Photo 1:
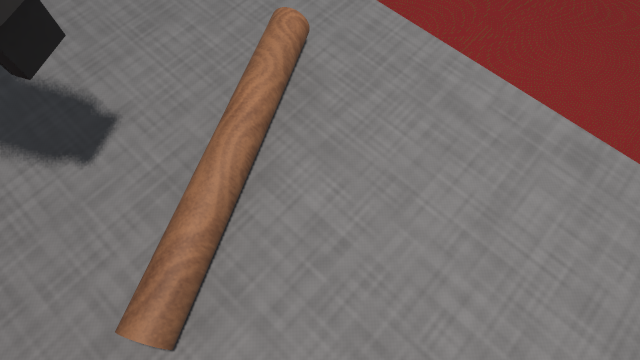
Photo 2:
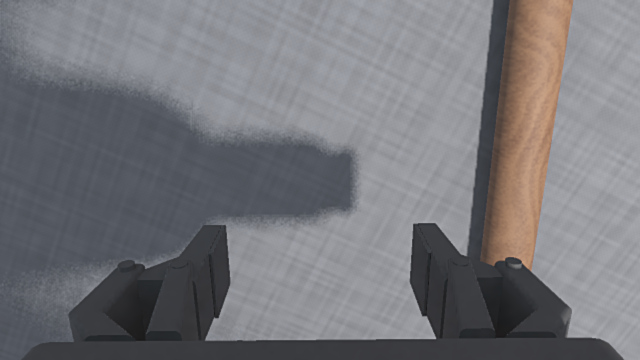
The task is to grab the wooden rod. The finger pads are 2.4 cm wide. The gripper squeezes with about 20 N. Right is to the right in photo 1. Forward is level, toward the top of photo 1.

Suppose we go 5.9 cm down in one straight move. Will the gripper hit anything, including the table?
No
